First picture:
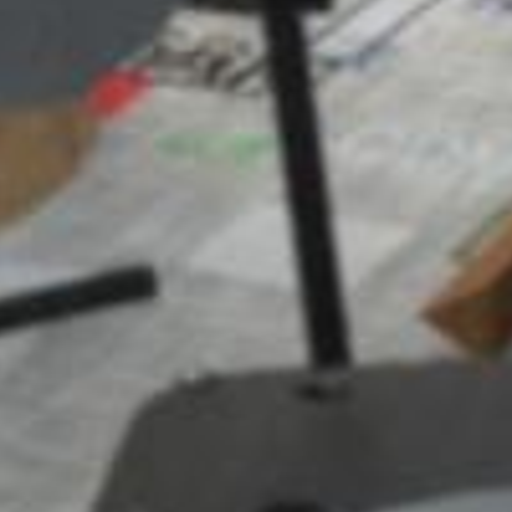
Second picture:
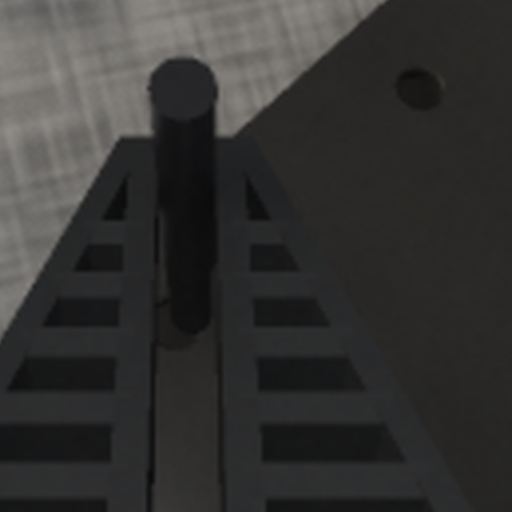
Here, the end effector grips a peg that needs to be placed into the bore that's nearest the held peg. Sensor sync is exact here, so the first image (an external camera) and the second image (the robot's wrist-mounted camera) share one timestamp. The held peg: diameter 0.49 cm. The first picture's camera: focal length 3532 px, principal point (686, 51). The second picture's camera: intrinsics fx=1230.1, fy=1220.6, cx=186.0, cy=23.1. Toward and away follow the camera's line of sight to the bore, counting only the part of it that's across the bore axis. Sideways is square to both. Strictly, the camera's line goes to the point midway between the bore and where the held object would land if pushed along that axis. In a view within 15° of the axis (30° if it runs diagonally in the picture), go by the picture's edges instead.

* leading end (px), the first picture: (331, 365)
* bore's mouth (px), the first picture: (322, 391)
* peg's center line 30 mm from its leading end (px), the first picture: (293, 97)
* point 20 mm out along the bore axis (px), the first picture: (312, 214)
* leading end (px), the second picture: (191, 313)
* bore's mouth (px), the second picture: (175, 321)
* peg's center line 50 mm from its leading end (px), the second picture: (185, 159)
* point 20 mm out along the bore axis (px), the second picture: (197, 276)
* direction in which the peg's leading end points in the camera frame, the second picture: [0.01, 0.46, 0.89]
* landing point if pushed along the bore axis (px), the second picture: (188, 319)
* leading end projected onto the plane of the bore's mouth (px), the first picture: (333, 392)

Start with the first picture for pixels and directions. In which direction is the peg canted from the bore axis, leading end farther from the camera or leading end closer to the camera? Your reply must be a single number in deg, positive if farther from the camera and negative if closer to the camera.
-6

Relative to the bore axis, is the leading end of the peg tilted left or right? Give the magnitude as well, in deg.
right, 5°

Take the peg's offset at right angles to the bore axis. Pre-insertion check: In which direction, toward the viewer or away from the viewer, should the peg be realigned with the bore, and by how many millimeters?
Away from the viewer, 1.0 mm

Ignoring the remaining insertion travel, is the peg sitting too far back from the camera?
No.
